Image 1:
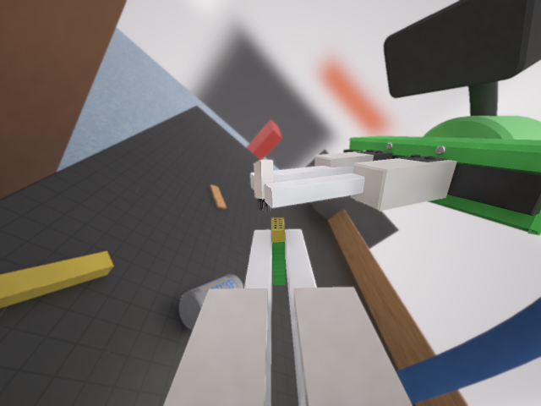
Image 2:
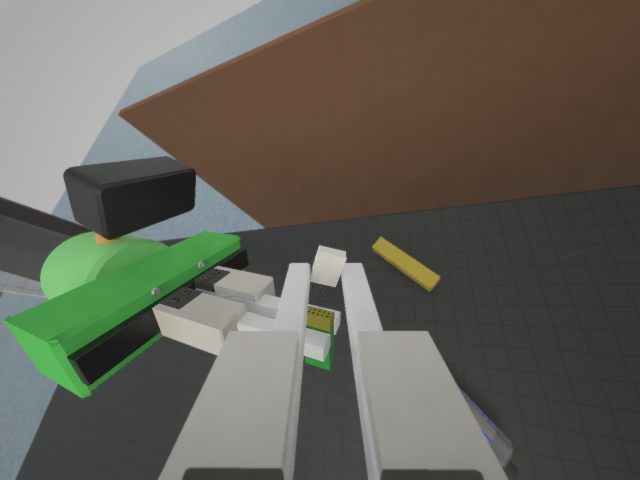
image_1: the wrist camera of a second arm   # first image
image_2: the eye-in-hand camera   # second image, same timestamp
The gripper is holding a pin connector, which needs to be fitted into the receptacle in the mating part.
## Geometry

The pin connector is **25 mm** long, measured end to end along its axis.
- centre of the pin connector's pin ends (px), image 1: [264, 210]
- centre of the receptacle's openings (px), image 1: [277, 223]
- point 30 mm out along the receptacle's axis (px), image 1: [276, 168]
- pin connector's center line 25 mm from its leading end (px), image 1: [262, 162]
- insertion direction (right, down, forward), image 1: [0.03, 0.93, 0.35]
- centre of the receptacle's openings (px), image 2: [318, 312]
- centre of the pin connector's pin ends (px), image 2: [319, 290]
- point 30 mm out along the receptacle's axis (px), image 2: [318, 261]
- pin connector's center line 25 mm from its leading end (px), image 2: [332, 251]
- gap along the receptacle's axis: 9 mm
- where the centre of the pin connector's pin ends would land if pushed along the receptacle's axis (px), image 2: [319, 303]
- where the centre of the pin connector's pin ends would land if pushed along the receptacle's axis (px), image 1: [264, 225]
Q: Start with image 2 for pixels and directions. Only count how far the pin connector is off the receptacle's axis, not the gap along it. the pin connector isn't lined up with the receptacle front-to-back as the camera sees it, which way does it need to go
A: forward, toward the camera
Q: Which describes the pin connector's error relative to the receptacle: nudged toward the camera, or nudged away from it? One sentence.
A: It's nudged away from the camera.
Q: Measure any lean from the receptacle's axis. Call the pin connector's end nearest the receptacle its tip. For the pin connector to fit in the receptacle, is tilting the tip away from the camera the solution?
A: No
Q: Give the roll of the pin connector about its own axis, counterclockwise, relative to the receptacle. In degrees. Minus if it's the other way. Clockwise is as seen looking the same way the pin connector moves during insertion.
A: 21
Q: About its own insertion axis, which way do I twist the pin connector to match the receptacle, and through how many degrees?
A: Clockwise, through 21 degrees.
